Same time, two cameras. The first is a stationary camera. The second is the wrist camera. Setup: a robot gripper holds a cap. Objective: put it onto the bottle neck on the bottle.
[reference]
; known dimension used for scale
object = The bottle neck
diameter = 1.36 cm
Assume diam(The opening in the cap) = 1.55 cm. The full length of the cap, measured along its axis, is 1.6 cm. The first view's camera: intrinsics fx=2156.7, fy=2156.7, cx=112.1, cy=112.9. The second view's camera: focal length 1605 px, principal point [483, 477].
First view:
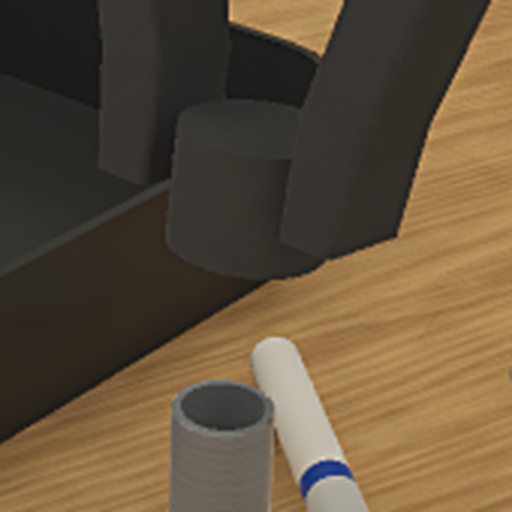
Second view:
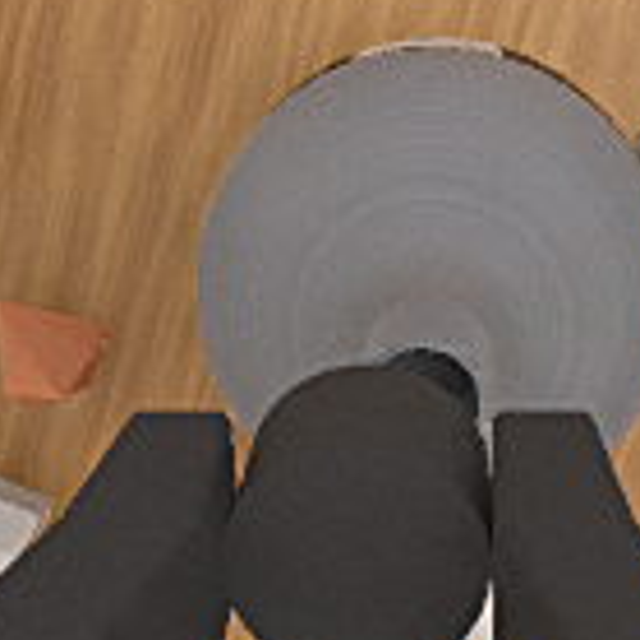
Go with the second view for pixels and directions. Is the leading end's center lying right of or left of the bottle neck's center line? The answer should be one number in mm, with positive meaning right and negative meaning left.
-3.6

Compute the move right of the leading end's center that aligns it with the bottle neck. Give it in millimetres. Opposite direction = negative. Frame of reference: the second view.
3.6

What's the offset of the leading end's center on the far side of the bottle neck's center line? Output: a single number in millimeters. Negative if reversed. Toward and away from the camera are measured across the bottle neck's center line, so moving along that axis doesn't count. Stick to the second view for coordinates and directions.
-0.7

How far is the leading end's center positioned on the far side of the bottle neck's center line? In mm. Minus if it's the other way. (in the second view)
-0.7

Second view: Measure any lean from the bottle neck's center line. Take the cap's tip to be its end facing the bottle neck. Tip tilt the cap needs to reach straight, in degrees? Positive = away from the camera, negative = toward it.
+6°

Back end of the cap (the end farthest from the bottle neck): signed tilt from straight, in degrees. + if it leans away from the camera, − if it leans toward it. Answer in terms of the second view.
6°

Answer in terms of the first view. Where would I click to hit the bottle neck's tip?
[223, 406]

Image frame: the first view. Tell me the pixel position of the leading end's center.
[246, 246]

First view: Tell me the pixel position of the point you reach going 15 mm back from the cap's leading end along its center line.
[259, 133]

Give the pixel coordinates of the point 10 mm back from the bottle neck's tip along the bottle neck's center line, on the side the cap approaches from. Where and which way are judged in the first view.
[226, 340]

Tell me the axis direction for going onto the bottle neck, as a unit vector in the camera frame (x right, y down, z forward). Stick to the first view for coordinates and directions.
[-0.01, 0.91, 0.42]

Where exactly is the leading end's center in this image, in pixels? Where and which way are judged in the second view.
[370, 476]

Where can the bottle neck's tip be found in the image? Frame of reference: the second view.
[423, 403]

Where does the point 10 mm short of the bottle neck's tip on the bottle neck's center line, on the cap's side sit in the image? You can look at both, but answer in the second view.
[419, 434]

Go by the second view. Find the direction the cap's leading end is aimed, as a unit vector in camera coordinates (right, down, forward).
[0.00, -0.43, 0.90]

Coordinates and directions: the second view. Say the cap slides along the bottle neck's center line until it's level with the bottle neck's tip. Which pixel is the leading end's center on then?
[387, 391]

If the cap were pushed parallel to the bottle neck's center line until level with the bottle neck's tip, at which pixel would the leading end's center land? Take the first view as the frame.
[238, 420]

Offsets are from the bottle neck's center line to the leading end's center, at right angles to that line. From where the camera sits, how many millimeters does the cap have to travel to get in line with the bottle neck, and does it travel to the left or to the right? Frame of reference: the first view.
2.0 mm, to the left

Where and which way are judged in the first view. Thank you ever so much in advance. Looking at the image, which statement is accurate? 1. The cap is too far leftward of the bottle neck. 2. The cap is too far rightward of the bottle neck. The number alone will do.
2

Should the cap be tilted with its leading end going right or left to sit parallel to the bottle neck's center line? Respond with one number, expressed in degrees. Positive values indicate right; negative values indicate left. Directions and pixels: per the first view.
4

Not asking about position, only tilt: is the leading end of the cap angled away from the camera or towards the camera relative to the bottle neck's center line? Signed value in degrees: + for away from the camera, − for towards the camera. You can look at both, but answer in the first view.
-5
